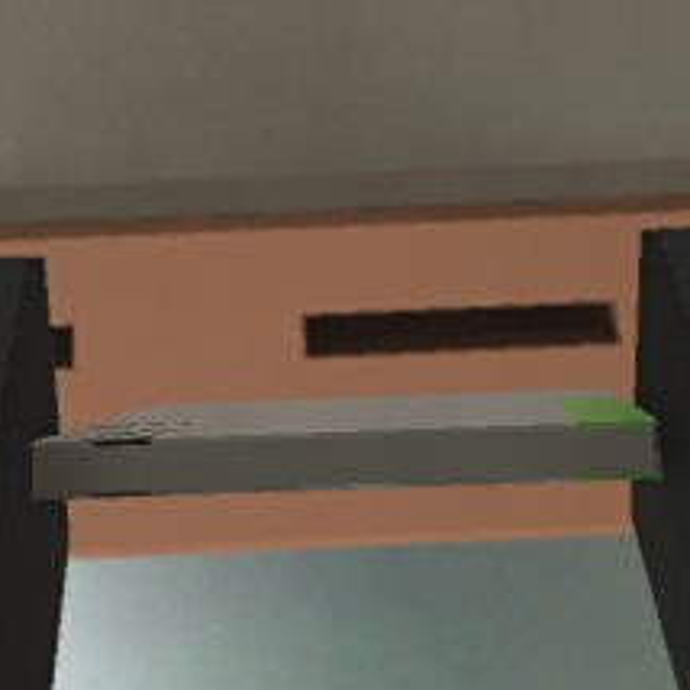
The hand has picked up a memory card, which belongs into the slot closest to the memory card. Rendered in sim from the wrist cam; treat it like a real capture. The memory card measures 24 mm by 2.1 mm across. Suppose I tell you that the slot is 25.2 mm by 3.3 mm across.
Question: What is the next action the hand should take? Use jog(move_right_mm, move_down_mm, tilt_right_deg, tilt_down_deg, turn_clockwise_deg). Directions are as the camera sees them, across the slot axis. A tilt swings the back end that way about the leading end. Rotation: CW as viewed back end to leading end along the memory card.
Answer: jog(9.2, -0.6, 6, 4, 0)
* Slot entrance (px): [462, 328]
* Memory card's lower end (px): [382, 417]
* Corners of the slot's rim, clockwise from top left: [304, 314], [618, 300], [620, 342], [306, 356]
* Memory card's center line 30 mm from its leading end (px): [343, 457]
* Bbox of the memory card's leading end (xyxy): [159, 388, 610, 445]
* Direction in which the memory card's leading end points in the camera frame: [0.09, 0.23, 0.97]
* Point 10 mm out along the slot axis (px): [475, 338]
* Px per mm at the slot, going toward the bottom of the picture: 12.8

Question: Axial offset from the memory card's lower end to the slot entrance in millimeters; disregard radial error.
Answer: Can't tell exactly when looking along the axis: probably 45 to 62 mm. A look from the side would settle it.
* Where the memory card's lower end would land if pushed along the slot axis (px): [347, 336]
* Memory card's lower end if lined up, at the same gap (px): [554, 404]
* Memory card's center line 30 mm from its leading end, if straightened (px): [423, 511]
